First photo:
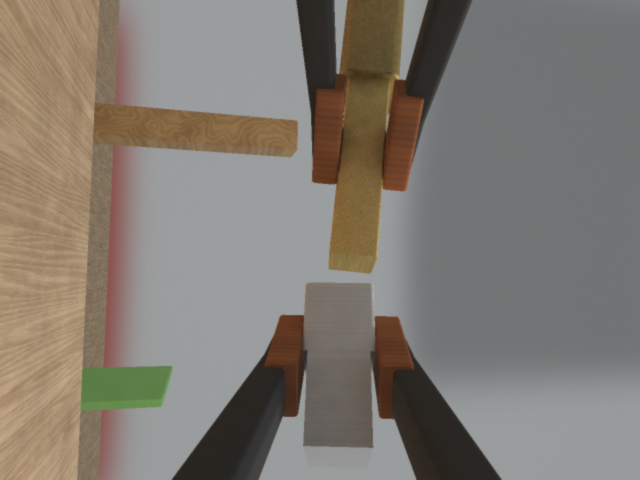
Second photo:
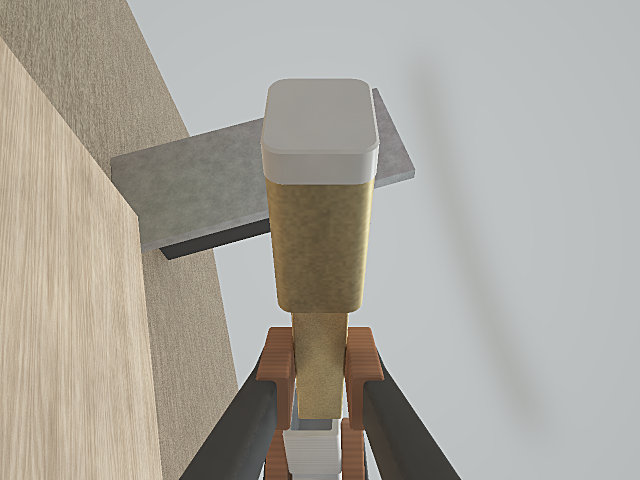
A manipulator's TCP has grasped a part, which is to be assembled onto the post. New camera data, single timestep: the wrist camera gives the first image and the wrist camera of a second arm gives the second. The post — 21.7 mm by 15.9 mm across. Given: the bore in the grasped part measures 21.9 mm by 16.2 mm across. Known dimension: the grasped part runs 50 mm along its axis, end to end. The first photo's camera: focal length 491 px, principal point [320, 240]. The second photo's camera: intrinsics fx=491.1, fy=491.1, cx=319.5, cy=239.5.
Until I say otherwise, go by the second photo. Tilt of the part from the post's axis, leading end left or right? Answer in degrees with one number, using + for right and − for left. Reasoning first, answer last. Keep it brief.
Leading end at [312, 407]
30 mm back along its center line: [318, 455]
If it were straight, that would be at [313, 438]
The difference has a component of 4.8 px right
At about 2.27 px/mm, that's 4.8 / 2.27 = 2.1 mm
Its rear end leans asin(2.1 / 30) = 4° that way, so its leading end points left
So: -4

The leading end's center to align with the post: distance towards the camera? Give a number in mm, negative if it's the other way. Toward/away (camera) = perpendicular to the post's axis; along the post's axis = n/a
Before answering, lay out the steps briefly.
The second photo: leading end at [312, 407], post at [319, 391]
The first photo: leading end at [339, 301], post at [351, 263]
Let g be the gap along the axis, d the offset away from the second photo's camera, and s the offset to the right in the second photo
s ≈ -2.9 mm
In the second photo it looks 6.1 mm out along the axis: 0.46 g - 0.89 d - 0.01 s = 6.1
In the first photo it looks 13.4 mm out along the axis: 0.96 g + 0.28 d + 0.01 s = 13.4
Solving: g = 13.9 mm, d = 0.4 mm
So: 0.4

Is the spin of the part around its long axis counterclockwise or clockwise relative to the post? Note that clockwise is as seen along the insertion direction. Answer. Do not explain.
counterclockwise

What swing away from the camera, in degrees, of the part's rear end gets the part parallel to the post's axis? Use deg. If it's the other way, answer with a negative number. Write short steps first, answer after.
Leading end at [312, 407]
30 mm back along its center line: [318, 455]
If it were straight, that would be at [313, 438]
The difference has a component of 17.9 px towards the camera
At about 2.29 px/mm, that's 17.9 / 2.29 = 7.8 mm
Its rear end leans asin(7.8 / 30) = 15° that way, so its leading end points away from the camera
So: 15
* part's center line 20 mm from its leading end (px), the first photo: [338, 358]
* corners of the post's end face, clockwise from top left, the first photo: [329, 252], [377, 256], [371, 273], [328, 269]
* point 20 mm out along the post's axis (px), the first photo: [346, 320]
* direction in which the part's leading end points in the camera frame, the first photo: [0.03, -0.83, 0.55]
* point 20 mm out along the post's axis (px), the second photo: [319, 415]
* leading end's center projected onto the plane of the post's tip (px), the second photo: [312, 391]
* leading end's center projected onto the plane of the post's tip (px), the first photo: [343, 262]

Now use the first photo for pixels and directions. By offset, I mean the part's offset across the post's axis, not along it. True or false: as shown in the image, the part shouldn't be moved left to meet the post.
True

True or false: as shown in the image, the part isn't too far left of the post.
False
